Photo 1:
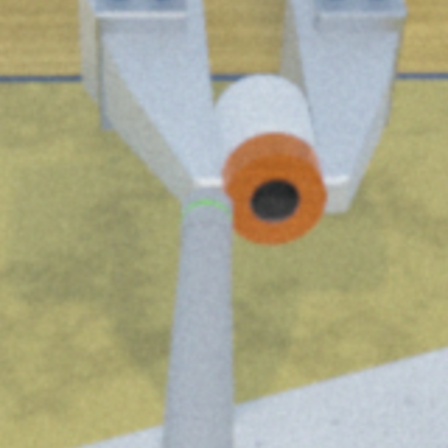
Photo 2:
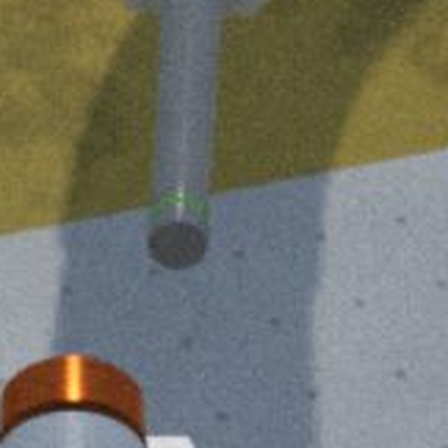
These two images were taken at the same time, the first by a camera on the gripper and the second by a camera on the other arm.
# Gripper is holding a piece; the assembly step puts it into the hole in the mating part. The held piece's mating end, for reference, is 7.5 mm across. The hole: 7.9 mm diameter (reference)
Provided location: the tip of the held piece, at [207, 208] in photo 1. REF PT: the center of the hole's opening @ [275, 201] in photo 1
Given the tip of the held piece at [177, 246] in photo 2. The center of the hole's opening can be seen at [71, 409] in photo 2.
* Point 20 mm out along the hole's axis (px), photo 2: [71, 295]
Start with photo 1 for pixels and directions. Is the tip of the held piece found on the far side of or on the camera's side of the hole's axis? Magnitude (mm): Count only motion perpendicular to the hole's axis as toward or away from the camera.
Camera's side, 12.6 mm
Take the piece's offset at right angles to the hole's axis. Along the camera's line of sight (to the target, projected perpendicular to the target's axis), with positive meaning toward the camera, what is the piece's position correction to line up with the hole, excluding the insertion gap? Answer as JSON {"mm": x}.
{"mm": -12.6}
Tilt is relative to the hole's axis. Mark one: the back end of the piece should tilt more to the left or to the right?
right
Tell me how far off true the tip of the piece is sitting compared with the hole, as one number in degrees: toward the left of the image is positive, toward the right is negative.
-5.3°
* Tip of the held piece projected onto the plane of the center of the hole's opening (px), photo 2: [186, 344]
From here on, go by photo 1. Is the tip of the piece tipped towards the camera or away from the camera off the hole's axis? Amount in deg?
Away, 1.1°
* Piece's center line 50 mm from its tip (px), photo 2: [190, 28]
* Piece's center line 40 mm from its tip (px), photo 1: [200, 390]
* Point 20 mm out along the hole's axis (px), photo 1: [288, 276]
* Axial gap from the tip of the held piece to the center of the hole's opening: 17.0 mm
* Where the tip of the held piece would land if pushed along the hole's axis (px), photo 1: [199, 145]
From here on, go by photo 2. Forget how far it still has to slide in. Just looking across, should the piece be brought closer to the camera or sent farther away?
farther away
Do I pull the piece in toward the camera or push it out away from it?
Push it out away from the camera, 9.5 mm.
